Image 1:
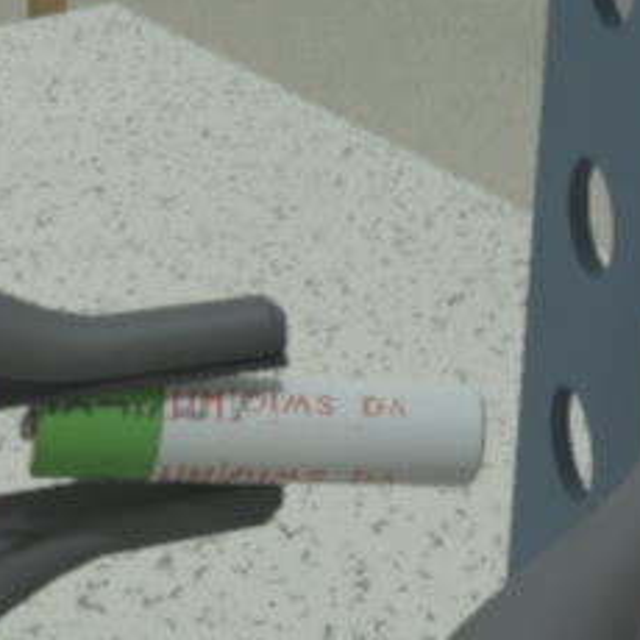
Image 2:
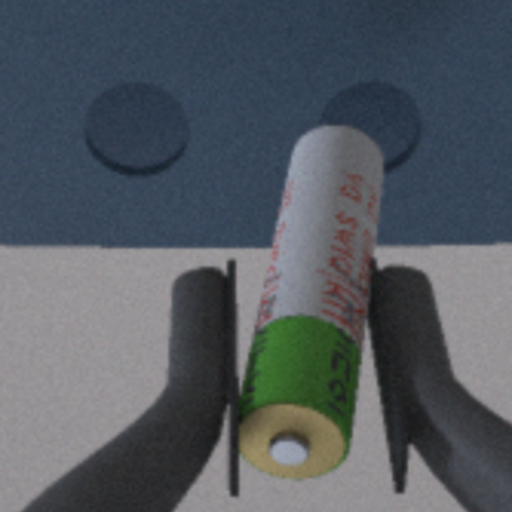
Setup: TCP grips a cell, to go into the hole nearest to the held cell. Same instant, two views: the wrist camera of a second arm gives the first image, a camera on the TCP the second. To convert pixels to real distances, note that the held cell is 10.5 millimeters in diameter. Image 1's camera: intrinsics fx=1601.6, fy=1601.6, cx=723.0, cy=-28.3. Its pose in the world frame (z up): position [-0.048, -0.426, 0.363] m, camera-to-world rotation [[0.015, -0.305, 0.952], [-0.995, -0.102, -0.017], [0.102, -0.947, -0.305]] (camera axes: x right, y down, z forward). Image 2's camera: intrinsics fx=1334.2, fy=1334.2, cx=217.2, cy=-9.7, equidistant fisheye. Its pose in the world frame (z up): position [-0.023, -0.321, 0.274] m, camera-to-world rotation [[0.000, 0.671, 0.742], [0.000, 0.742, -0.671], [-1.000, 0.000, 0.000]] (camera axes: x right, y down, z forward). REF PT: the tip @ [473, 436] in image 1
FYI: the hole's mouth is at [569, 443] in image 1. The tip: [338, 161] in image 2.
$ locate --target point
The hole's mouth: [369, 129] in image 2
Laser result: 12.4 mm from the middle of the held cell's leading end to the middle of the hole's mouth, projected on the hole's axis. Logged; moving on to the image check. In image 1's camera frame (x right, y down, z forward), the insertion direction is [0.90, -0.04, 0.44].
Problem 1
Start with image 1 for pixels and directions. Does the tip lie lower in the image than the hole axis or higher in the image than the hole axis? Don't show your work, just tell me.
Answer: Higher
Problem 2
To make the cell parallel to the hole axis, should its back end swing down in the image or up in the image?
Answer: Down
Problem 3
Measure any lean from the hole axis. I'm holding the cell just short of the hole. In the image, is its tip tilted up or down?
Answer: Down
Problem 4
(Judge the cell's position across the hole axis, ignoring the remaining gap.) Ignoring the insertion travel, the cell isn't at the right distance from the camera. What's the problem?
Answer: It's too close to the camera.
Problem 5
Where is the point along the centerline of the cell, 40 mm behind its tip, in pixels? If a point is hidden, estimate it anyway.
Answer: [79, 423]
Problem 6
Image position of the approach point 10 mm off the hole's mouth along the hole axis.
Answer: [485, 459]
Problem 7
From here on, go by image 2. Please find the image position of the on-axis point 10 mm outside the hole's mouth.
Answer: [378, 169]
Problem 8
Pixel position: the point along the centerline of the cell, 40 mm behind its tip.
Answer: [296, 410]
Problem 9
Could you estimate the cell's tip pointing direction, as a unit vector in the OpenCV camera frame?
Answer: [0.17, -0.45, 0.88]
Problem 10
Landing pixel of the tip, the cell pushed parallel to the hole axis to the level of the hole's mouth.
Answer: [329, 112]
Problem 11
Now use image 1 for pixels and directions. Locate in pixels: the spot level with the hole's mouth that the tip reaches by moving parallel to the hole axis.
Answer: [580, 417]
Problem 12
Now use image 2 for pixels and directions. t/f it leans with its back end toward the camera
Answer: false
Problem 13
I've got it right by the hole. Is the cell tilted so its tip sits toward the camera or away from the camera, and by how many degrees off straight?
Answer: Tip toward the camera, 4°
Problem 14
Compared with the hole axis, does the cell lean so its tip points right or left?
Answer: Right
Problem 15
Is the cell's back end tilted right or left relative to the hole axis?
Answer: Left
